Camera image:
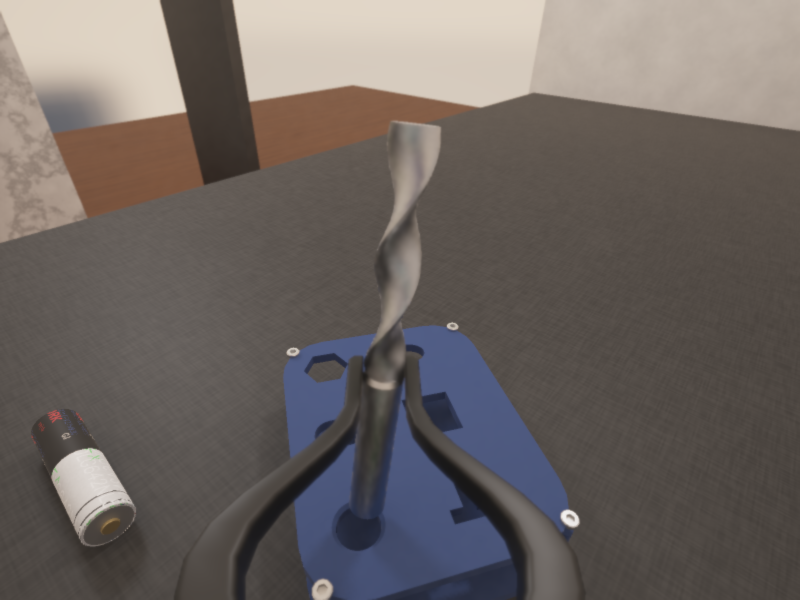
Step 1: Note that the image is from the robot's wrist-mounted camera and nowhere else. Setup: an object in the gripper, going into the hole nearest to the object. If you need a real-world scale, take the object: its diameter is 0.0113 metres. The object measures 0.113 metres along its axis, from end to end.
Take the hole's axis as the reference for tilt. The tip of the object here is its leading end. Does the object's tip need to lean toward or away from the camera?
It needs to lean away from the camera.
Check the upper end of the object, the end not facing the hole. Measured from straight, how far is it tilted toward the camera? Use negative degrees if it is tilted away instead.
-9.4°
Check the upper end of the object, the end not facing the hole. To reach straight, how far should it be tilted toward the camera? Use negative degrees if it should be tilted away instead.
9.4°
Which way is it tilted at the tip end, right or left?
left
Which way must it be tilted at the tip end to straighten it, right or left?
right
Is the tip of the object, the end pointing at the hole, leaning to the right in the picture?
No
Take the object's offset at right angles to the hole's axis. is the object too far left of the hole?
no
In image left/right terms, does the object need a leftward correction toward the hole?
Yes
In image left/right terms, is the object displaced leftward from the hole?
No
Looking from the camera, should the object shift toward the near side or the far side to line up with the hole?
Near side
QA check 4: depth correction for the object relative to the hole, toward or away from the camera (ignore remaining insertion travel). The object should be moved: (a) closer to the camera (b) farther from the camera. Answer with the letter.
a
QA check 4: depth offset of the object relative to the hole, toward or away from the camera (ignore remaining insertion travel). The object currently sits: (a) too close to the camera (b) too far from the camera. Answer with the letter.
b
